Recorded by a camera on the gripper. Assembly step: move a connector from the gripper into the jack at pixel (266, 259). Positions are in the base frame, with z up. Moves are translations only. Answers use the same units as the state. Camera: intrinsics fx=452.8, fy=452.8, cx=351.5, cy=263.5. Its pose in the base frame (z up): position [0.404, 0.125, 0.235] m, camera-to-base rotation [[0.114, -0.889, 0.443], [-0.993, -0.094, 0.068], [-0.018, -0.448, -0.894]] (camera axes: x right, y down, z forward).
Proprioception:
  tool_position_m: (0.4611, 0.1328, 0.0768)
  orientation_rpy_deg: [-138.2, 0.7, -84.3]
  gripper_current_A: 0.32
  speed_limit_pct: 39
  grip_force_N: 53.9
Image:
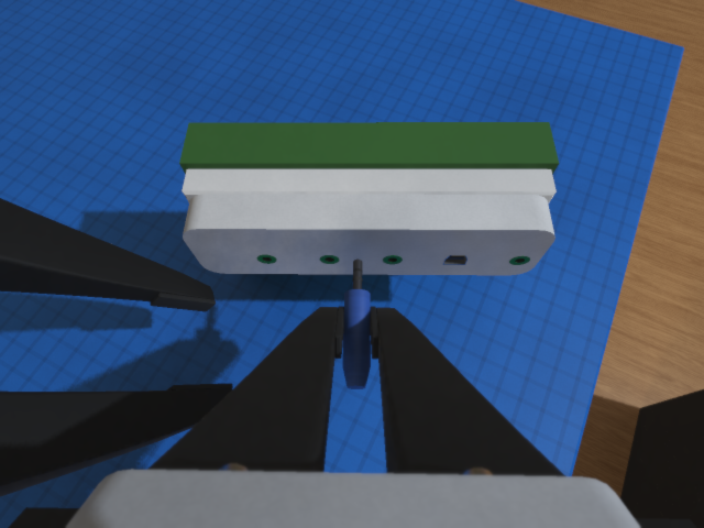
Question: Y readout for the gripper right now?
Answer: 0.1328

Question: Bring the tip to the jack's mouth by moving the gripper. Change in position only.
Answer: (0.0028, 0.0385, -0.0121)
